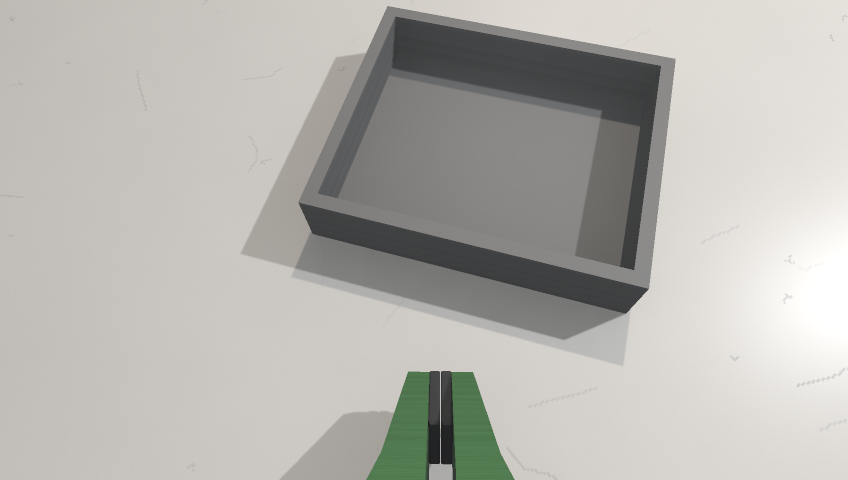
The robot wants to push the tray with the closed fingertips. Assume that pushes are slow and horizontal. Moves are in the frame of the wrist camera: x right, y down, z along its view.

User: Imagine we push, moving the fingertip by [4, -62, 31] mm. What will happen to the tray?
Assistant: It slides, and turns clockwise by about 10° (seen from above).

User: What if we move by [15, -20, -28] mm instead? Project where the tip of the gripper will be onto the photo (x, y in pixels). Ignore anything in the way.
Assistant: [526, 326]

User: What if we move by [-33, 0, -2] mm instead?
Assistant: [301, 392]

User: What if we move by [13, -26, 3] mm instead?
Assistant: [493, 279]
